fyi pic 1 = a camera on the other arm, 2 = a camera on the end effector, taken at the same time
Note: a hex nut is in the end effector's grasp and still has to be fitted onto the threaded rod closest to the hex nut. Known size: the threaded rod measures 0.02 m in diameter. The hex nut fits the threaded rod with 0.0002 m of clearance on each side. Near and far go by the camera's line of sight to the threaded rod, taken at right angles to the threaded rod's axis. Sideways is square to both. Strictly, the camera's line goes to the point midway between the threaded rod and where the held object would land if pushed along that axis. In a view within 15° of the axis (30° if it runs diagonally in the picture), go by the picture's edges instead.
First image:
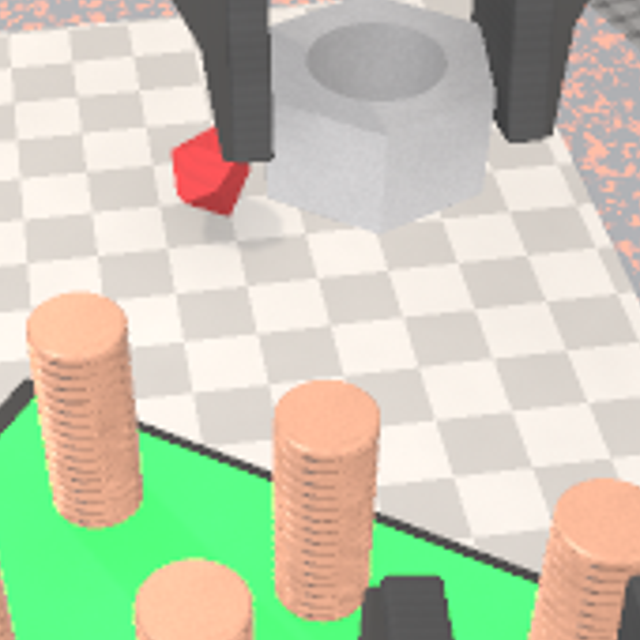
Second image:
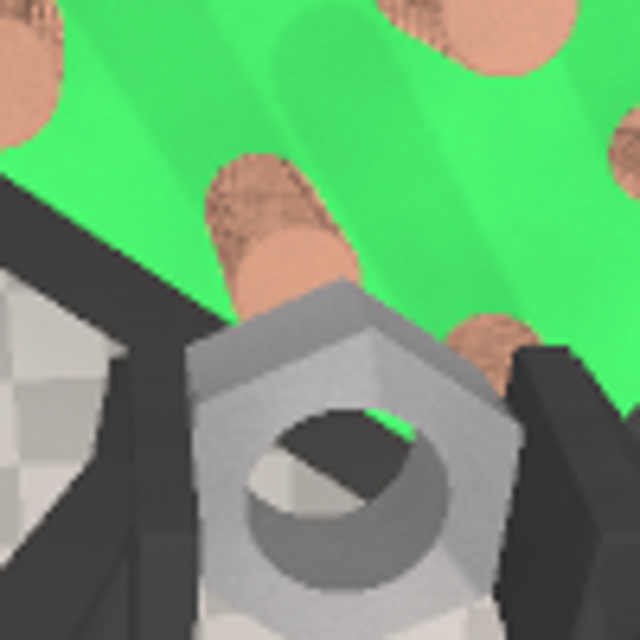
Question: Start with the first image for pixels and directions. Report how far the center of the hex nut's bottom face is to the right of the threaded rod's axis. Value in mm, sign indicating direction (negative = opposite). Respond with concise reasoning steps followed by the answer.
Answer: Leading end at [369, 159], threaded rod at [327, 414]
Gap along the axis ≈ 54.1 mm
Pushed straight on, it lands at [356, 412]
Its miss has a component of 29.2 px to the right
Scale that way ≈ 5.57 px/mm
Offset = 29.2 / 5.57 = 5.2 mm
Answer: 5.2
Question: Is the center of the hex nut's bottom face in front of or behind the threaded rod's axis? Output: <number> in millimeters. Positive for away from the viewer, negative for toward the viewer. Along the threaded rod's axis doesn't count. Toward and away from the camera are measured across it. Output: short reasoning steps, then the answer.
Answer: The first image: leading end at [369, 159], threaded rod at [327, 414]
The second image: leading end at [321, 434], threaded rod at [297, 287]
Let g be the gap along the axis, d the offset away from the first image's camera, and s the offset to the right in the first image
s ≈ 5.2 mm
In the first image it looks 38.9 mm out along the axis: 0.71 g + 0.7 d - 0.01 s = 38.9
In the second image it looks -4.6 mm across the axis (right is positive): -0.6 d - 0.8 s = -4.6
Solving: g = 54.1 mm, d = 0.7 mm
Answer: 0.7
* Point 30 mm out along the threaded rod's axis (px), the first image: [331, 284]
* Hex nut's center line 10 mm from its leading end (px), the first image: [373, 102]
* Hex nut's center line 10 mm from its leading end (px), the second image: [336, 472]
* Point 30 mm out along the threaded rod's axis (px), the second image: [332, 359]
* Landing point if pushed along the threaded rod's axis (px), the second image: [262, 286]
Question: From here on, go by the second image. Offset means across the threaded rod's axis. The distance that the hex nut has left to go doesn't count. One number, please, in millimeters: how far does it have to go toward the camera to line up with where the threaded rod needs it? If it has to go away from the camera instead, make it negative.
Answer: -2.4 mm
